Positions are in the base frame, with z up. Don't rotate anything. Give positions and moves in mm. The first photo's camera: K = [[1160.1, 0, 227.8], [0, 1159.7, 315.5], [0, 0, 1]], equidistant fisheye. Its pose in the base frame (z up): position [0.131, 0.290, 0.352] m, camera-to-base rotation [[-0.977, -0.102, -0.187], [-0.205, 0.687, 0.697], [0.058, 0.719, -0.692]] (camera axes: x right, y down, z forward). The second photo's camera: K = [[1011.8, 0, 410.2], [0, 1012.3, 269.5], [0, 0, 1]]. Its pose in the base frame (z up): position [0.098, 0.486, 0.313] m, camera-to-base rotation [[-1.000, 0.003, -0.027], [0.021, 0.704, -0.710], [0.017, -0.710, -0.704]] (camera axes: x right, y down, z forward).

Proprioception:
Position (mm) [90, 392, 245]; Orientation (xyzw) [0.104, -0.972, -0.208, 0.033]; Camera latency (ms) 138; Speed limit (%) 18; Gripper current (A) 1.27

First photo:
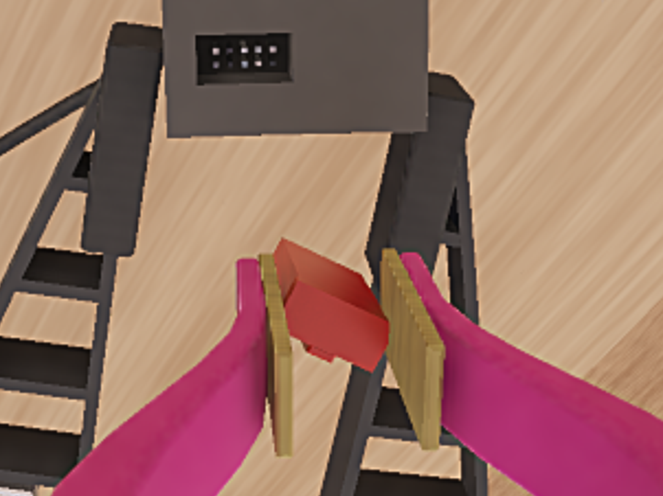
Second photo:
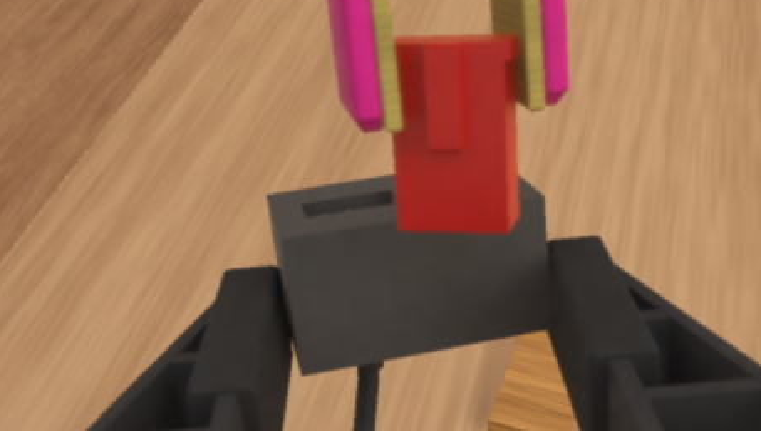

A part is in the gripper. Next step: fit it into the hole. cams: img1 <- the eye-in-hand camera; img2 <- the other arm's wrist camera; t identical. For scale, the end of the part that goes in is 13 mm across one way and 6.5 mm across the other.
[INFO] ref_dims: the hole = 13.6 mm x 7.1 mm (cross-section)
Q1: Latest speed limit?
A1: 18%
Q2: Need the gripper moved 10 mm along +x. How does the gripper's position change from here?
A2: [10, 0, 0]
